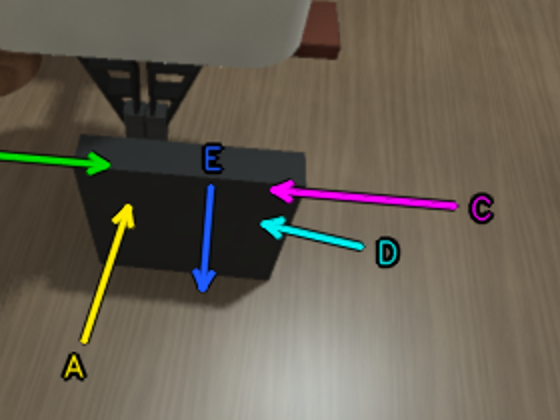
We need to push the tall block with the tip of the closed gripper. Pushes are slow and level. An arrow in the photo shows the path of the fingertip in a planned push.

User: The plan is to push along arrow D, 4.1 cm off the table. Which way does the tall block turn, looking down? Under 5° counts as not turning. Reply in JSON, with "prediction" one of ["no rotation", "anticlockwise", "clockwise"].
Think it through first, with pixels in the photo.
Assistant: The push goes from [360, 246] to [264, 224].
In the photo, it goes mostly left.
The center of mass is at [186, 216]. Projected to the push's height, it's at [187, 206].
The push's line passes through the center of mass.
Pushing left, through the center of mass, slides it with almost no turn.
Answer: {"prediction": "no rotation"}
